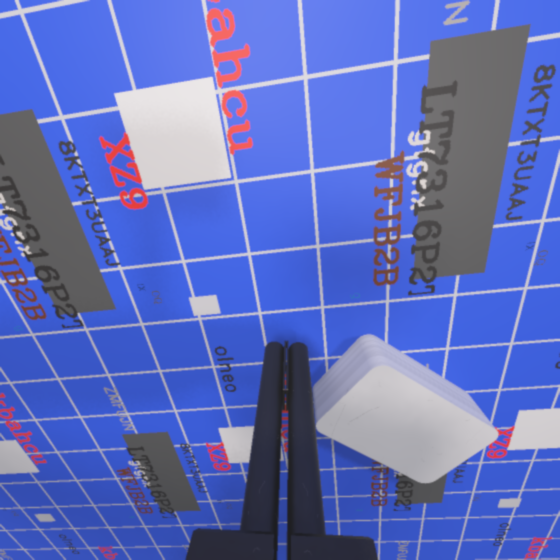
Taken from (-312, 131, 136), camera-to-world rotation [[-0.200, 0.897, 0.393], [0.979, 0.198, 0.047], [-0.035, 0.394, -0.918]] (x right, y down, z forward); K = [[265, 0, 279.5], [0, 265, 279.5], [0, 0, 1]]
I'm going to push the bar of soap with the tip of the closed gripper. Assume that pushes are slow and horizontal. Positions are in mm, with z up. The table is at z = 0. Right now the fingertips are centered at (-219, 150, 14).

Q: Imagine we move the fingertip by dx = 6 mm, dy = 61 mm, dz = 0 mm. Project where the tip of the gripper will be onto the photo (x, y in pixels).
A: (385, 377)

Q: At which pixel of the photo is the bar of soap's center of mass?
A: (397, 411)

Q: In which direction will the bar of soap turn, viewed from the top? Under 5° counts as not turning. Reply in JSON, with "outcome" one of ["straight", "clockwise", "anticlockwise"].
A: {"outcome": "clockwise"}

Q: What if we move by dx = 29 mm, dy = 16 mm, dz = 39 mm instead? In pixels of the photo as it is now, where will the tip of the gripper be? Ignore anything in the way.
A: (306, 457)

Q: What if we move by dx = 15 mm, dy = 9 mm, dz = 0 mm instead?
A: (296, 373)

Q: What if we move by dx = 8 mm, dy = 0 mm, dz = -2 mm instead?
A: (283, 358)

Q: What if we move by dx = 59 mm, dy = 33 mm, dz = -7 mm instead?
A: (315, 422)
